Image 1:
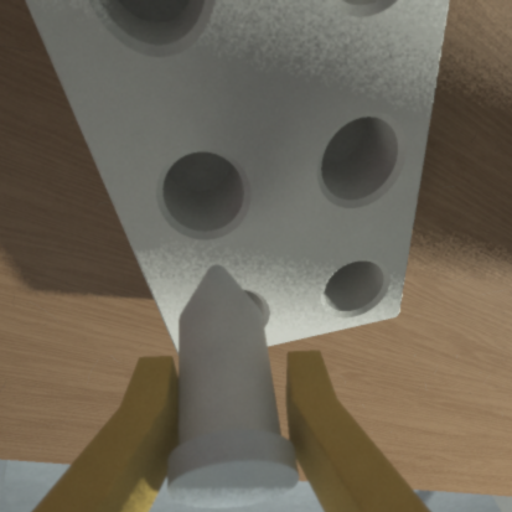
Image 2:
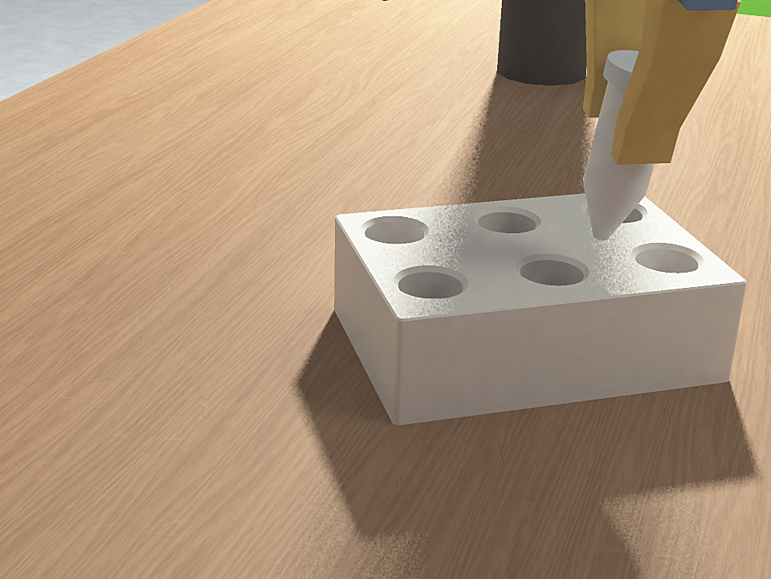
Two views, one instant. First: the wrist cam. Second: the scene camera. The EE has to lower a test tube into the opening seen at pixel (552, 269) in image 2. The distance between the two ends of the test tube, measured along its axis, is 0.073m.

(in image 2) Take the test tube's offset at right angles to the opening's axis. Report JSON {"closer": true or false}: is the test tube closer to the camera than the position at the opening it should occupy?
{"closer": false}
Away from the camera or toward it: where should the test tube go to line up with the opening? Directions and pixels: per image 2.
Toward it
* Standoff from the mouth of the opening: 13.4 mm
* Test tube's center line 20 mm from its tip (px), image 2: (612, 192)
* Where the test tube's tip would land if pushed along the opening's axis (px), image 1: (212, 250)
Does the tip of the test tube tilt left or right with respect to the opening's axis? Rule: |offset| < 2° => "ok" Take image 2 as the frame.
Left
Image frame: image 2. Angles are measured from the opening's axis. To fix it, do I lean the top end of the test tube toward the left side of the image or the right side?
Left side
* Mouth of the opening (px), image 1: (204, 197)
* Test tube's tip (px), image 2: (600, 236)
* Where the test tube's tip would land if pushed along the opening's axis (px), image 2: (597, 266)
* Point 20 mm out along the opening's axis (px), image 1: (211, 229)
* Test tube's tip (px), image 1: (217, 272)
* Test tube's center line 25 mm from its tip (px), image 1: (221, 329)
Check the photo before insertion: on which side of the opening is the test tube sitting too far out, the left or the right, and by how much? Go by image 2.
The right, 17.9 mm
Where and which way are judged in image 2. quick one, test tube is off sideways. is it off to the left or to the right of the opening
to the right
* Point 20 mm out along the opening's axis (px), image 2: (556, 224)
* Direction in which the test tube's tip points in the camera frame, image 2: [-0.16, 0.86, 0.49]
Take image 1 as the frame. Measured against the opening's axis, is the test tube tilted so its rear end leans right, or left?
Left
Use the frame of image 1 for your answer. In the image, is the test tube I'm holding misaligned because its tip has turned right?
Yes
